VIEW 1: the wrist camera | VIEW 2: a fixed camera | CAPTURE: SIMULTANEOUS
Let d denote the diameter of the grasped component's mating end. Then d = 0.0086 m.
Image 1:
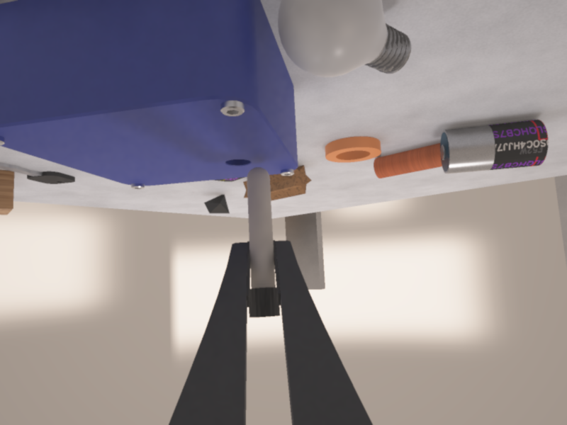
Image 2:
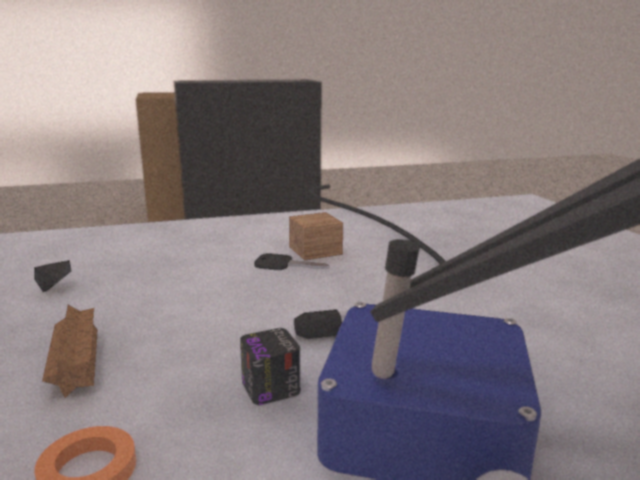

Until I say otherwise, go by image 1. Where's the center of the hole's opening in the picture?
(238, 162)

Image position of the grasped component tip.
(257, 168)

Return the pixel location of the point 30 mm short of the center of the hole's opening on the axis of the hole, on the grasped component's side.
(241, 241)

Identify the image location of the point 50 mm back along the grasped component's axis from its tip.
(264, 303)

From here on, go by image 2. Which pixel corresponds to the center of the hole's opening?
(385, 371)

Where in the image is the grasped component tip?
(381, 376)

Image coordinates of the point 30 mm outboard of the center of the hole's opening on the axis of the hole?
(389, 302)

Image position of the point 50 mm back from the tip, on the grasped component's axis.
(402, 257)

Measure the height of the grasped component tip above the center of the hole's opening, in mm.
2.6 mm

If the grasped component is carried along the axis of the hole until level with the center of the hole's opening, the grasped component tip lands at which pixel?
(381, 381)

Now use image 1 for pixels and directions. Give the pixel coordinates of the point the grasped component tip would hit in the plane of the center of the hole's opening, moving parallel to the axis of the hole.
(257, 161)

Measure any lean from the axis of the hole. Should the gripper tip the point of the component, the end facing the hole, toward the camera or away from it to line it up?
Toward the camera

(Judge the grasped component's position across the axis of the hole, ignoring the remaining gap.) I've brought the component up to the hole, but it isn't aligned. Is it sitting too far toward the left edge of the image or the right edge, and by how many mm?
The right edge, 7.4 mm

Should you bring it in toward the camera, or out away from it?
Out away from it

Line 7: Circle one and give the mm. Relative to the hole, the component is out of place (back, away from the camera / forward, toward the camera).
Forward, toward the camera, 1.3 mm

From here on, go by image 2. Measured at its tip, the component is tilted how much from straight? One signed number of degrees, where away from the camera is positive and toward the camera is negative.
+2°

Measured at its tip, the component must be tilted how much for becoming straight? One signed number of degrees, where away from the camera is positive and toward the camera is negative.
-2°
